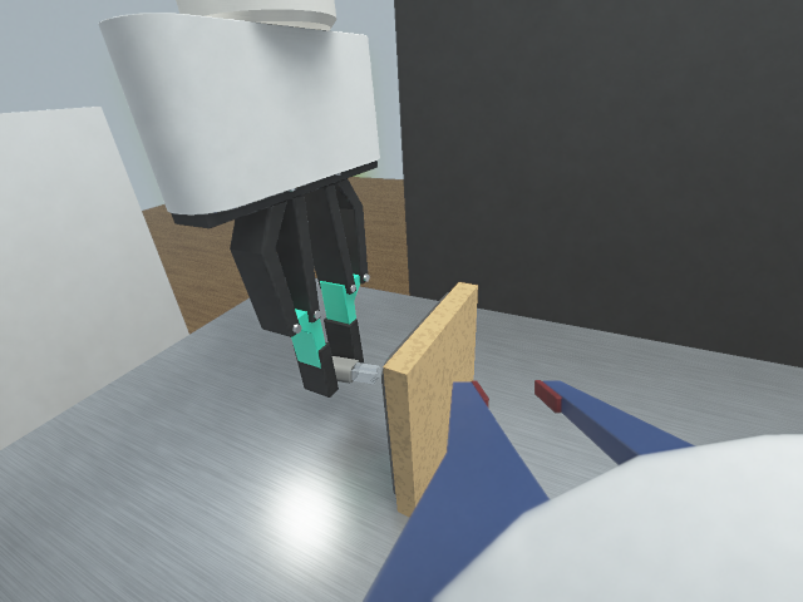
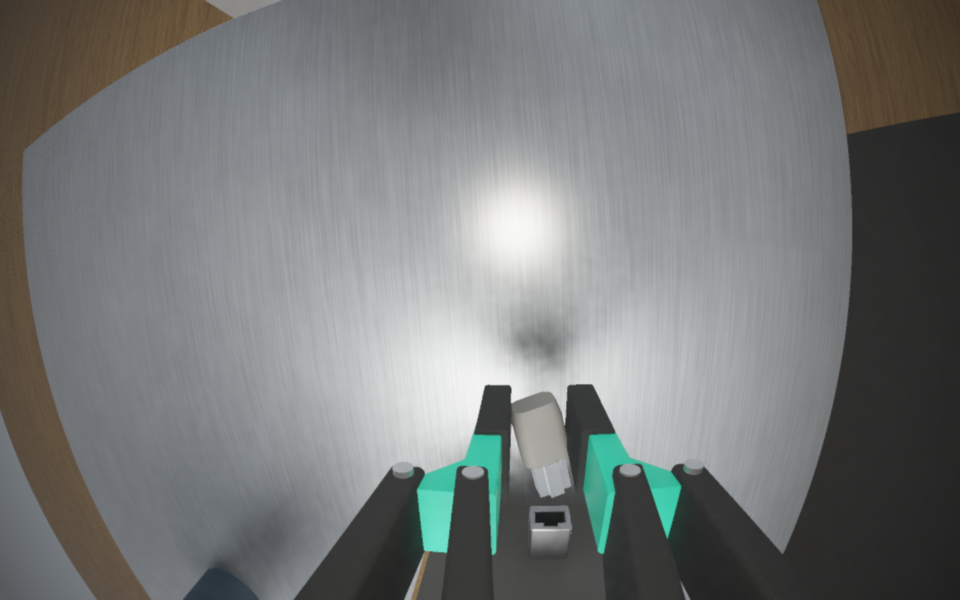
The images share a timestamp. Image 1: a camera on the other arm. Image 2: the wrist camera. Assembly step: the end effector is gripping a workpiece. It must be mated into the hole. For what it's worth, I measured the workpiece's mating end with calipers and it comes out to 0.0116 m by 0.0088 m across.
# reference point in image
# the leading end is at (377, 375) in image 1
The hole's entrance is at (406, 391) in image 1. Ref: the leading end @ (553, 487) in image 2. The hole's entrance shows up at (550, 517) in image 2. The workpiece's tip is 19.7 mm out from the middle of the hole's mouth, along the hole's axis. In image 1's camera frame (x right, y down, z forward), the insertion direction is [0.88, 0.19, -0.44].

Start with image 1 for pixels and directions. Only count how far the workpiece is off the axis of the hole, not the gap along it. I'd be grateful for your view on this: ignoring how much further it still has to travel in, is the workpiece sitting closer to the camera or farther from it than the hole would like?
closer
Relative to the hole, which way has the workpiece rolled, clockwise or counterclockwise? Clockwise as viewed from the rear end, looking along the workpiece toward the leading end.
counterclockwise
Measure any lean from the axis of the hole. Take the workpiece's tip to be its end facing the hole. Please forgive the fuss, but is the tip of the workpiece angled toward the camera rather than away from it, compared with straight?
No
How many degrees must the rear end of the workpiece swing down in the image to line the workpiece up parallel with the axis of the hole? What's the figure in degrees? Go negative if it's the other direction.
-8
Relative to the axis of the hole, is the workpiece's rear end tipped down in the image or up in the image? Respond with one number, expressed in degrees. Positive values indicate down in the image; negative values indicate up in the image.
+8
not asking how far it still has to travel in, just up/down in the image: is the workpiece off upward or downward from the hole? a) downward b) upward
b
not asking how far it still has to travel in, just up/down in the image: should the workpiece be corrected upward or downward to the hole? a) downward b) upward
a
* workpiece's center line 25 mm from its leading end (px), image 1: (340, 369)
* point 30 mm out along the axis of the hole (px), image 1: (365, 377)
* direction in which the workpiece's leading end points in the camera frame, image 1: [0.97, 0.12, -0.22]
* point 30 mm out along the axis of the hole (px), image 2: (555, 456)
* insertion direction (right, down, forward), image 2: [0.02, 0.98, 0.18]
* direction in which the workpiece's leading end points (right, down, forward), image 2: [0.26, 0.95, 0.20]
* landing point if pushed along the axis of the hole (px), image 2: (549, 526)
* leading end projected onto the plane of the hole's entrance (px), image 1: (405, 384)
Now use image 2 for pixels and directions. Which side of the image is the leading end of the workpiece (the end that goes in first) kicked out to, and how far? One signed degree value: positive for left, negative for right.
-14°
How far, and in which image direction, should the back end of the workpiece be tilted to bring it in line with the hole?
14° to the right
